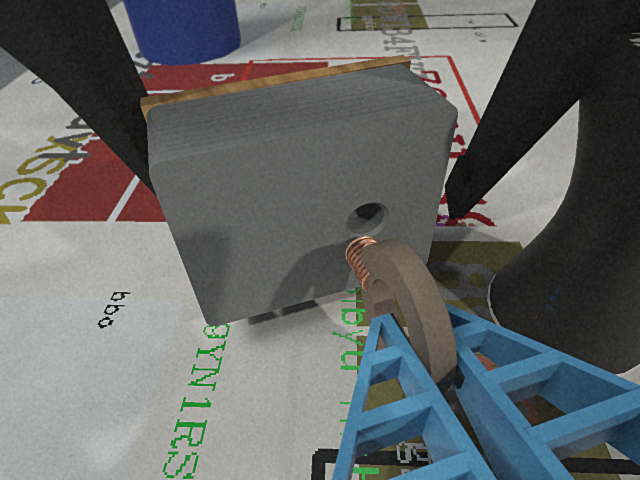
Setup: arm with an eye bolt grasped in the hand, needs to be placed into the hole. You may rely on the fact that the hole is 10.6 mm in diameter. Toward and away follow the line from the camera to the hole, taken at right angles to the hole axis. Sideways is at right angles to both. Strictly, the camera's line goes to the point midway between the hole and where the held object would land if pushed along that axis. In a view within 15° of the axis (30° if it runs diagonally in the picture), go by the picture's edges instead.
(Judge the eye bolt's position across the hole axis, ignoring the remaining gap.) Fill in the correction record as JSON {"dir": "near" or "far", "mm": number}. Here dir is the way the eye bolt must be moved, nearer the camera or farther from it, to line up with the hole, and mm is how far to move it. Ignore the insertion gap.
{"dir": "near", "mm": 5.9}
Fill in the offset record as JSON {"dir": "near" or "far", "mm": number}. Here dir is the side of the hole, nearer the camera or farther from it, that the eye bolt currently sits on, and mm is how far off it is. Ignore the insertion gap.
{"dir": "far", "mm": 5.9}
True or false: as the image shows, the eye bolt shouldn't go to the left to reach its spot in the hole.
True
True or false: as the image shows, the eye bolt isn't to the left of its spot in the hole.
False
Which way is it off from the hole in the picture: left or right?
Left
